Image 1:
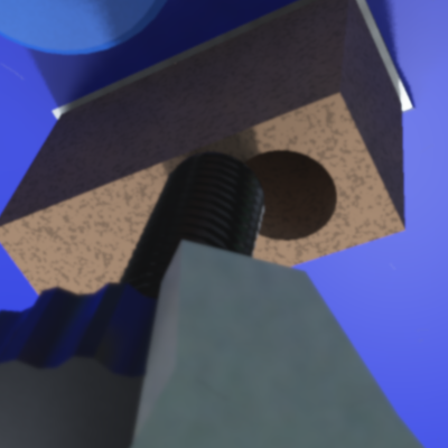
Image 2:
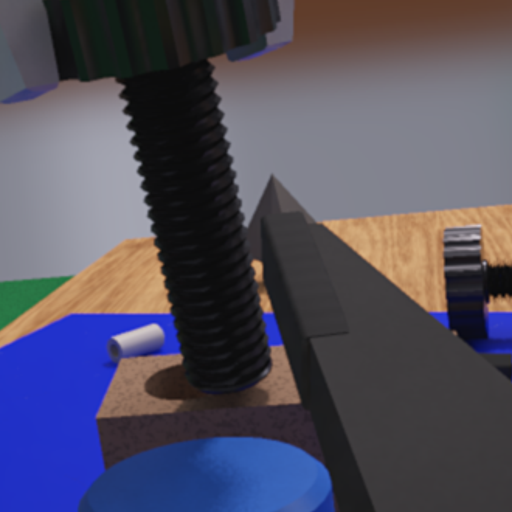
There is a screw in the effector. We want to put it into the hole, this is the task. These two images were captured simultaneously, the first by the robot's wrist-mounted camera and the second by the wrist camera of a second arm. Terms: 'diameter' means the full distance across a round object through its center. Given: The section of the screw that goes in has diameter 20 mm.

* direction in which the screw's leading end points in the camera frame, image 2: [0.20, 0.90, 0.38]
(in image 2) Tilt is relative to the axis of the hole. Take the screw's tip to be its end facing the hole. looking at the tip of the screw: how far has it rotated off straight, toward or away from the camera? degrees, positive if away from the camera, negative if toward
+6°
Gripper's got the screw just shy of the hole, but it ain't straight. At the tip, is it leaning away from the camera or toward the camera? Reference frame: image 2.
Away
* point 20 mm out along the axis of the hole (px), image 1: [272, 256]
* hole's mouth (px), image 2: [188, 380]
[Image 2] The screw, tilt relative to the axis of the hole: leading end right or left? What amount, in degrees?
right, 4 degrees
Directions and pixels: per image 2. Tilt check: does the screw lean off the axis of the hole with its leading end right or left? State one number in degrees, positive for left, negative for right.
-4
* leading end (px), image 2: [230, 372]
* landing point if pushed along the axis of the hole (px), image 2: [232, 390]
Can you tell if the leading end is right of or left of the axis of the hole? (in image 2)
right
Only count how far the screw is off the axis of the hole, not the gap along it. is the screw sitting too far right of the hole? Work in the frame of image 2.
yes
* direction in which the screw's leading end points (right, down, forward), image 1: [0.19, -0.48, 0.86]
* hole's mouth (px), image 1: [282, 196]
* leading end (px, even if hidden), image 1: [214, 196]
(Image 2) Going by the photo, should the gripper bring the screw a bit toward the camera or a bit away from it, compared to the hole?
A bit away from the camera, 9 mm.
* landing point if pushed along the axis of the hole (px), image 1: [217, 185]
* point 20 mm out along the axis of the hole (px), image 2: [176, 298]
